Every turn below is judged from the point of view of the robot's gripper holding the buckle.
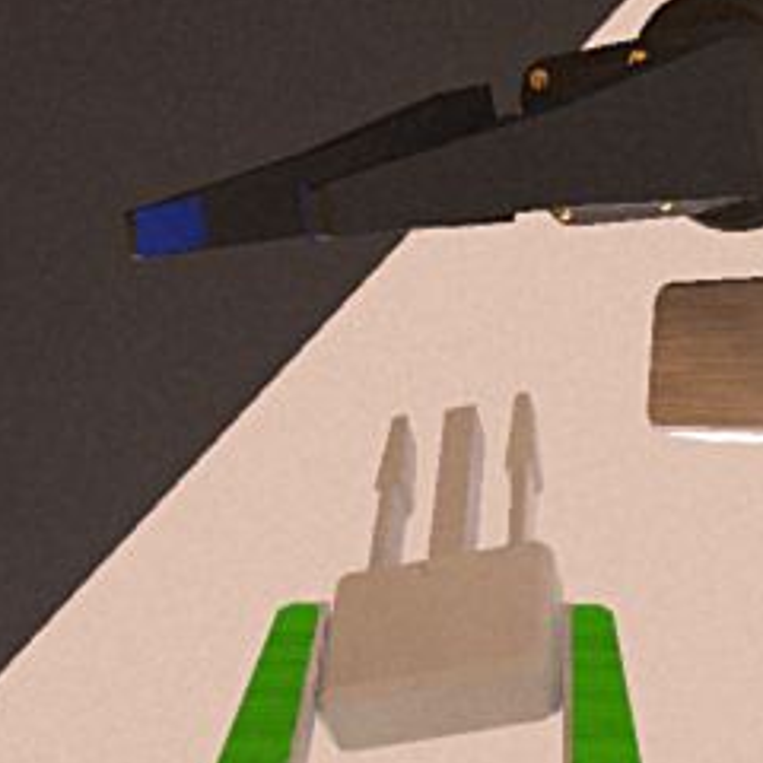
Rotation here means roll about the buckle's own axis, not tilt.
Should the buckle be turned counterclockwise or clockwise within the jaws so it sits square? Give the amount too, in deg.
Clockwise, 13°
